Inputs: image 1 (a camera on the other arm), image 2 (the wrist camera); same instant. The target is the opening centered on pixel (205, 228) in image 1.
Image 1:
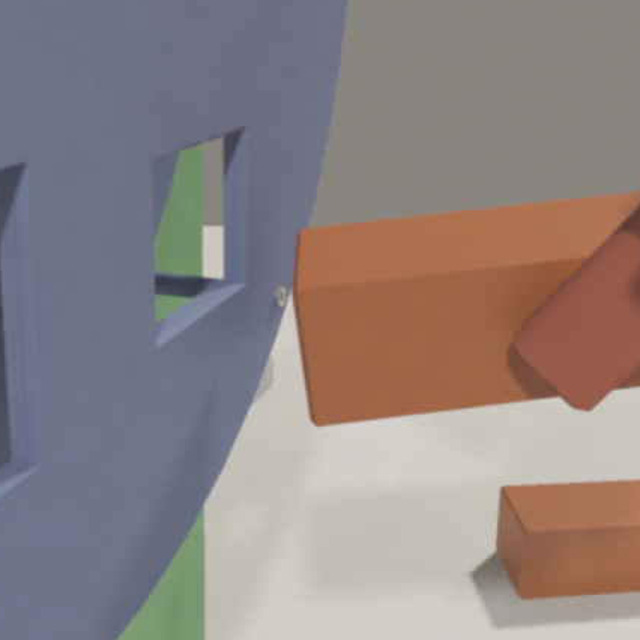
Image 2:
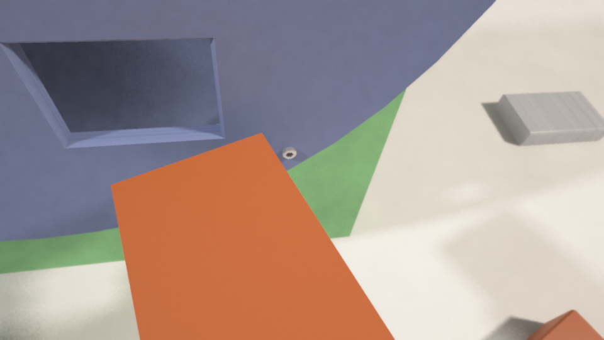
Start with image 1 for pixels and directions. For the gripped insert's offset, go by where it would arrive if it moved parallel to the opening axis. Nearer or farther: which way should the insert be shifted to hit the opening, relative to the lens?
Nearer
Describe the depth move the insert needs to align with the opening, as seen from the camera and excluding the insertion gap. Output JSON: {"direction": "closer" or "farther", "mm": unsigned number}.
{"direction": "closer", "mm": 19}
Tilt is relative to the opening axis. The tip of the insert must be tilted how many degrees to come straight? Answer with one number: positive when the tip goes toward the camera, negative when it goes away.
-14°
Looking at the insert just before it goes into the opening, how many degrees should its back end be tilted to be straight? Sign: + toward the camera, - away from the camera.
+14°
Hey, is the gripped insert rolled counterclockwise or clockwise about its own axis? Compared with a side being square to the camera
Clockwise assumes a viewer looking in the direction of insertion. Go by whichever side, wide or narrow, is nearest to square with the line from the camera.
Counterclockwise
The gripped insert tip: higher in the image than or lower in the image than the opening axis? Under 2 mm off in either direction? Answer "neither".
Lower
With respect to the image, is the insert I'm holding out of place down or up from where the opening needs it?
down
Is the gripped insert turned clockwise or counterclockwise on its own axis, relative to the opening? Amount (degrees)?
5 deg counterclockwise
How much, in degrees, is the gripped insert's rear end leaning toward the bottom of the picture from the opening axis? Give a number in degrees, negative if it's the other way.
-13
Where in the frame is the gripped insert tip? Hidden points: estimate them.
[302, 323]
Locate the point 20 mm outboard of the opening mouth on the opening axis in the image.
[313, 239]
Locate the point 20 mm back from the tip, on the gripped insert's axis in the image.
[406, 311]
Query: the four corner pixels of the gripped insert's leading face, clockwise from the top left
[296, 236], [311, 347], [309, 420], [291, 294]
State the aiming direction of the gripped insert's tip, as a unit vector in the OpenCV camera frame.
[-0.99, 0.12, -0.08]
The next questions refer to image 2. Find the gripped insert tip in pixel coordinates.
[202, 191]
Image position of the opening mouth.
[131, 98]
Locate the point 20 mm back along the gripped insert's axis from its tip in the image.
[226, 250]
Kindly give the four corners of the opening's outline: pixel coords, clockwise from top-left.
[6, 46], [209, 41], [221, 136], [67, 145]
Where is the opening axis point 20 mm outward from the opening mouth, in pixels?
[121, 165]
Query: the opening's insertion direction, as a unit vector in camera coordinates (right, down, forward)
[-0.16, -0.79, 0.59]
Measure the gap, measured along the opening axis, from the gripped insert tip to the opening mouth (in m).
0.014
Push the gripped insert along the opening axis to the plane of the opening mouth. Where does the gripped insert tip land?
[202, 150]
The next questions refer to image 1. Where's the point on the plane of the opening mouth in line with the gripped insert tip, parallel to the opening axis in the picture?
[233, 315]
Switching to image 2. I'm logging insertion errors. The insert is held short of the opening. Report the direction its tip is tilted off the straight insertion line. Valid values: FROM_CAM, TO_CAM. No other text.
FROM_CAM
